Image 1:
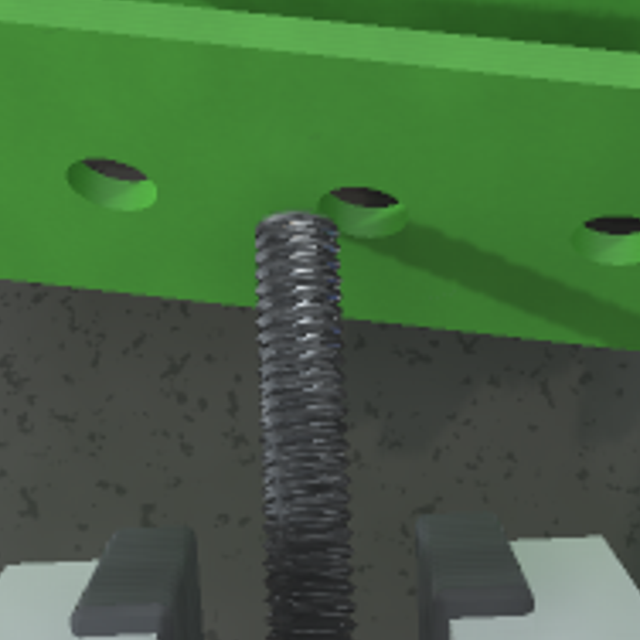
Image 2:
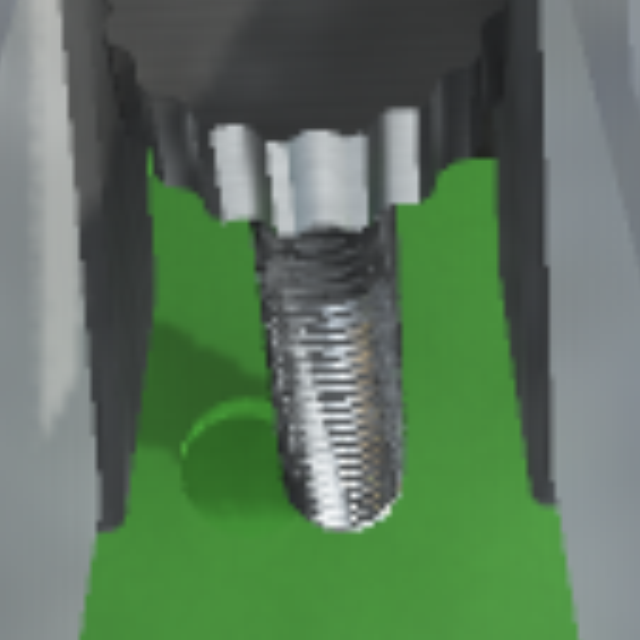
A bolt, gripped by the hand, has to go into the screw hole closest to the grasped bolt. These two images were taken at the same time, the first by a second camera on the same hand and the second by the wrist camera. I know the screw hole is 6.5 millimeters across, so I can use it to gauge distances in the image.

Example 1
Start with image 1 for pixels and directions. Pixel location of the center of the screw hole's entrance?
(362, 212)
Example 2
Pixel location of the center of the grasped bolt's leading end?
(296, 226)
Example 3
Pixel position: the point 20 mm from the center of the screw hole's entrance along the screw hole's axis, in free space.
(325, 477)
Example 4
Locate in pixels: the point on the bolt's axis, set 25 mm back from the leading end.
(309, 586)
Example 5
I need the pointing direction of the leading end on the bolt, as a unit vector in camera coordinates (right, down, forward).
[-0.05, -0.95, 0.29]
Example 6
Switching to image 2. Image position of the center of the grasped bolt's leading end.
(343, 472)
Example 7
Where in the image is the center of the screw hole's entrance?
(248, 466)
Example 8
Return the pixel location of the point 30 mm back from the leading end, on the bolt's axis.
(316, 131)
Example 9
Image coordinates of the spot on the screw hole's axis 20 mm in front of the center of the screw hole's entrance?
(299, 309)
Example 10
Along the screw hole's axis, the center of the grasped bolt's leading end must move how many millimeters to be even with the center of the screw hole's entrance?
2 mm
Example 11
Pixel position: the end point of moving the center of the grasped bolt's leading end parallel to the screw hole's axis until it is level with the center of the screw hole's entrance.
(337, 487)
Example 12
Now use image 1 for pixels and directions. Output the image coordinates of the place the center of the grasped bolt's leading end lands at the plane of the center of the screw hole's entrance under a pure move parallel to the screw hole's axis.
(301, 198)
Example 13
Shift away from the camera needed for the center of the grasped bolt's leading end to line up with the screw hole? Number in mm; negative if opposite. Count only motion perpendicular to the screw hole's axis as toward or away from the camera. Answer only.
1
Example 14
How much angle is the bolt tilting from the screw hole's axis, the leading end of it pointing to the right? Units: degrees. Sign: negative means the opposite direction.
-10
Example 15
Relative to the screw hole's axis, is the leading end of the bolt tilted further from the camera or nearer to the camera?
nearer
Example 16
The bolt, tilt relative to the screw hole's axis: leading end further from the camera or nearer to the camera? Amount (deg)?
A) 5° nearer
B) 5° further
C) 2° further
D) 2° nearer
A
